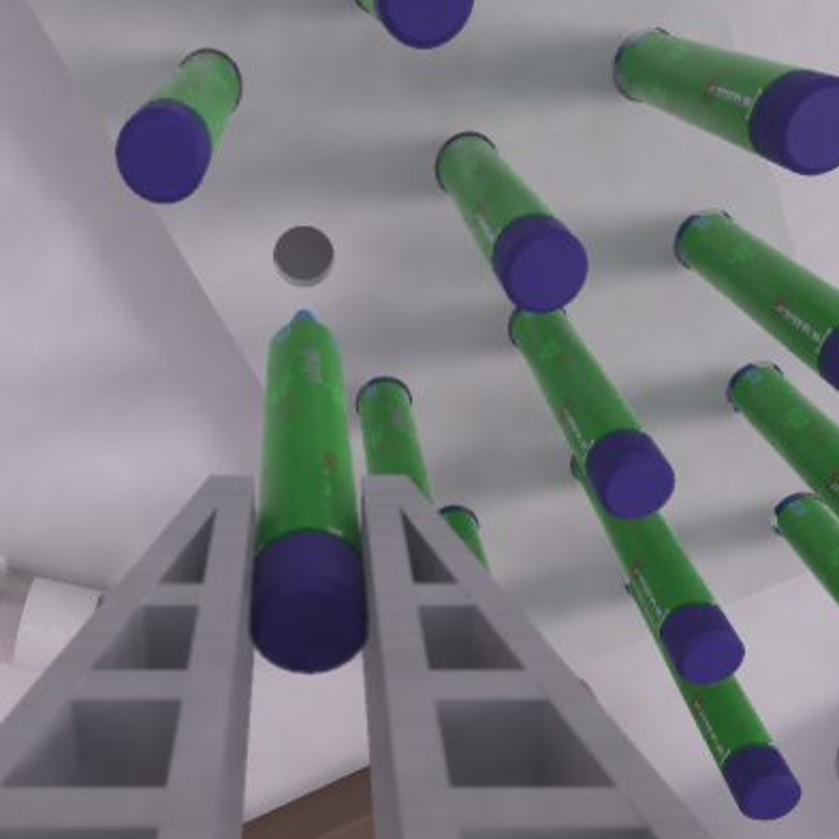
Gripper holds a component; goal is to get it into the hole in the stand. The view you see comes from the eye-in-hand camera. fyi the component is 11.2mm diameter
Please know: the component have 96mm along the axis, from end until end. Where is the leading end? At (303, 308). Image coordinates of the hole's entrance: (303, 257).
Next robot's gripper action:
It's lined up and straight, so push it straight in.

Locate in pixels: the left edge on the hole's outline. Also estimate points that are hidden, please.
(273, 257)

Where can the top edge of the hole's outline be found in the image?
(303, 225)

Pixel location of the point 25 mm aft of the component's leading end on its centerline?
(304, 359)

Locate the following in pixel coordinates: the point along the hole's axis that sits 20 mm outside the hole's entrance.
(303, 285)

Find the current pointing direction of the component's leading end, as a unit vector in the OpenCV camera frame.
[-0.01, -0.52, 0.85]

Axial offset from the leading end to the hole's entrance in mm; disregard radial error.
Unclear when looking along the axis: probably 17 to 39 mm. A look from the side would help.

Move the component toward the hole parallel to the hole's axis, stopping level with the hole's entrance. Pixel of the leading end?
(303, 256)

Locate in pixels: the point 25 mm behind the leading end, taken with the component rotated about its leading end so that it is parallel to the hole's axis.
(303, 359)
